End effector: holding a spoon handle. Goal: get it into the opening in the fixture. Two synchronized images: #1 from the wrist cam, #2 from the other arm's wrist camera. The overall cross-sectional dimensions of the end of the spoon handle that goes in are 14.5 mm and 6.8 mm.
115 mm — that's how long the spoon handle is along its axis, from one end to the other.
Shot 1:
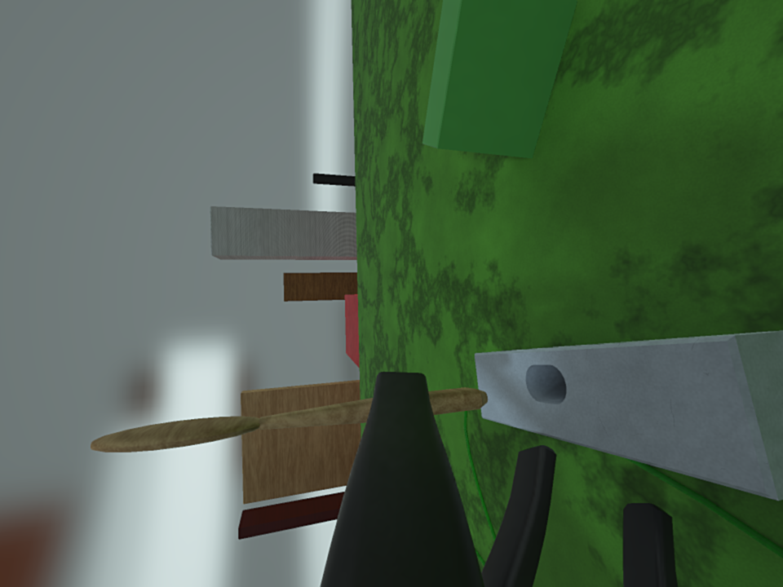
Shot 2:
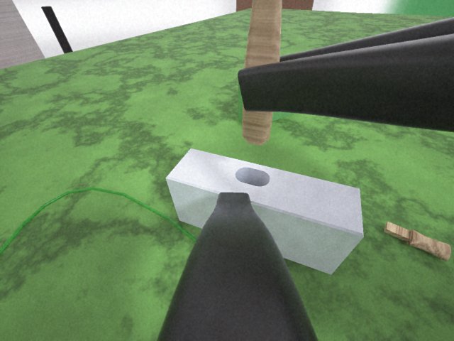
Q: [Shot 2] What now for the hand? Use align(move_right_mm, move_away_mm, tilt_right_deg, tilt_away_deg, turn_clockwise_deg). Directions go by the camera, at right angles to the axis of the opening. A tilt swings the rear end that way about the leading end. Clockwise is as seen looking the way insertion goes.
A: align(0.2, 1.9, 0, 0, 0)
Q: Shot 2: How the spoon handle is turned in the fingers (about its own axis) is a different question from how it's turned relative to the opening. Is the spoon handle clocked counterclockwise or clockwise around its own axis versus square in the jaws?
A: counterclockwise
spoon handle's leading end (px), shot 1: [481, 396]
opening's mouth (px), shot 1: [544, 383]
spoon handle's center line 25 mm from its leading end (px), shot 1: [415, 404]
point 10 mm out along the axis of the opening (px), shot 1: [522, 386]
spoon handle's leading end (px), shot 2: [255, 142]
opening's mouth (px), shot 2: [252, 176]
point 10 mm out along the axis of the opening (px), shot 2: [253, 164]
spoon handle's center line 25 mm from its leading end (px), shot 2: [258, 96]
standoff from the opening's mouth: 27.5 mm
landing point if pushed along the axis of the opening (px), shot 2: [251, 178]
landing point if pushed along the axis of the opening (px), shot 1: [545, 389]
